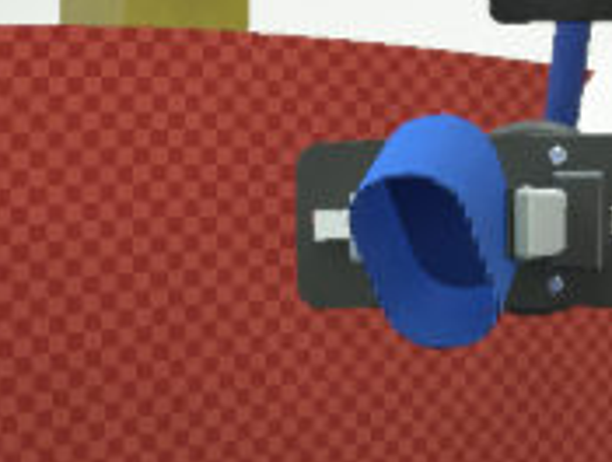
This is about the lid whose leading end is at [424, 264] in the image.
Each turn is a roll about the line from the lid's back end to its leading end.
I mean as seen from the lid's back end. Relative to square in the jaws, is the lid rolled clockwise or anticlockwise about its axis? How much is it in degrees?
12° clockwise

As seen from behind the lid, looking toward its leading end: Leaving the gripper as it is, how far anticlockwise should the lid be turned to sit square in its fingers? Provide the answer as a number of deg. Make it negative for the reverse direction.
12

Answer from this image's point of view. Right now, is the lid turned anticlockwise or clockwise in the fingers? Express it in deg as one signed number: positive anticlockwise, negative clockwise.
12
